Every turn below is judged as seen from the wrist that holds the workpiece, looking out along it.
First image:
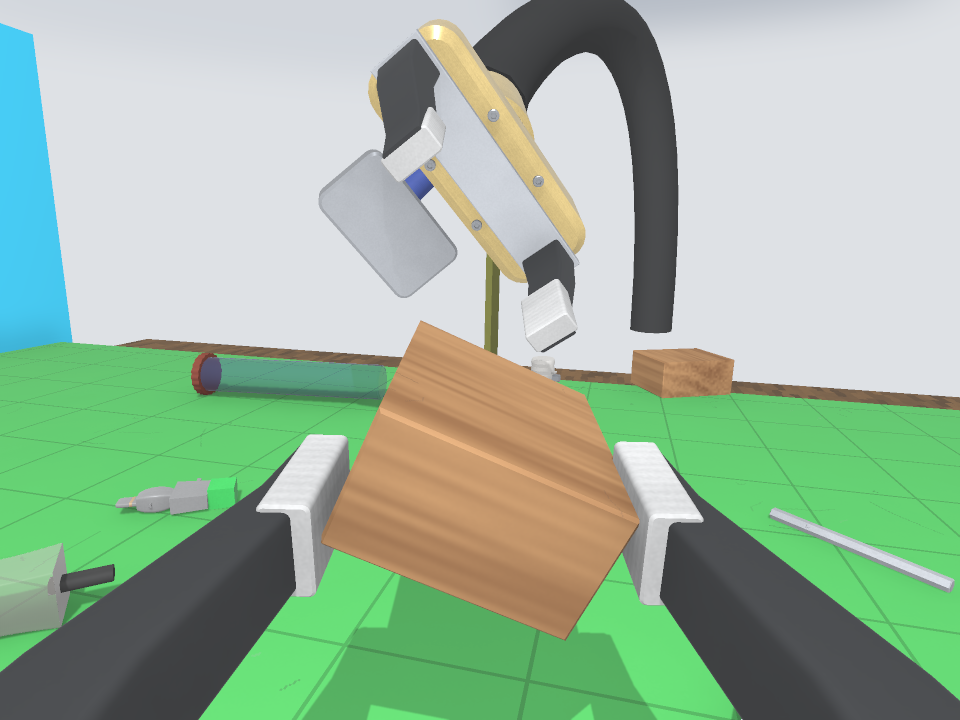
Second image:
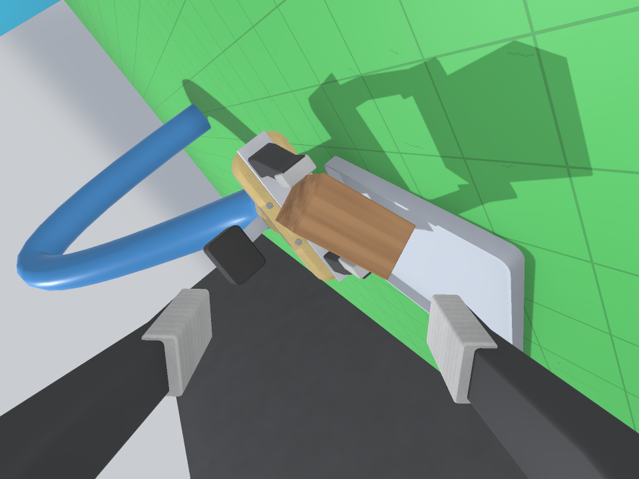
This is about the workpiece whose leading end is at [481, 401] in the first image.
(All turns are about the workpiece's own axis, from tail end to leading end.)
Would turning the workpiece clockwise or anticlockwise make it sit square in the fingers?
Anticlockwise

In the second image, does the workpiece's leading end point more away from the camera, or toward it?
Toward

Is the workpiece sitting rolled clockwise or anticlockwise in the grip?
Clockwise
